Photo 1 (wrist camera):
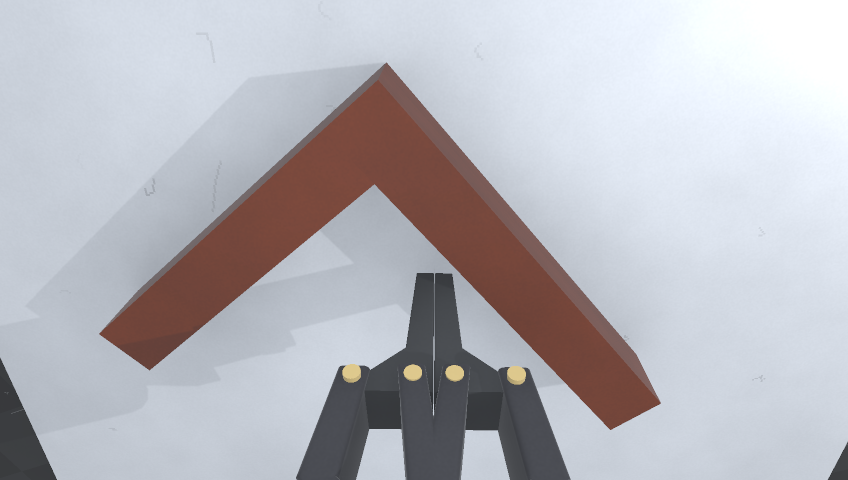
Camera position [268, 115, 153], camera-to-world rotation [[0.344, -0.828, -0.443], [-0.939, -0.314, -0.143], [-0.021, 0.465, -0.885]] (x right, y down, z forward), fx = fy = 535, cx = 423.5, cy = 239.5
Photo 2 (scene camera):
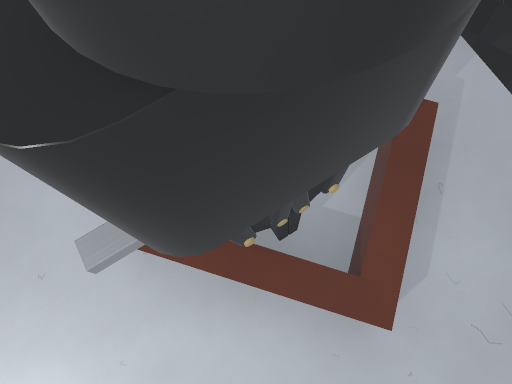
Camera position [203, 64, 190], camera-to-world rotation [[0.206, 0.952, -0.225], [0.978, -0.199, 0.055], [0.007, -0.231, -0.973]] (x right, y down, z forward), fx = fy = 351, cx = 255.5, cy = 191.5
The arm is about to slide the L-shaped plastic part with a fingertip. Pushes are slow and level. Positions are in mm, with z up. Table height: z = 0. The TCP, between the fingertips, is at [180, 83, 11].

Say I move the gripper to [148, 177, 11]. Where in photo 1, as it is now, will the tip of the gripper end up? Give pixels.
[119, 282]

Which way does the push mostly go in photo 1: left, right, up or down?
left

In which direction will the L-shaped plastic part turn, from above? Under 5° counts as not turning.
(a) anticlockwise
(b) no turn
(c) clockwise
c
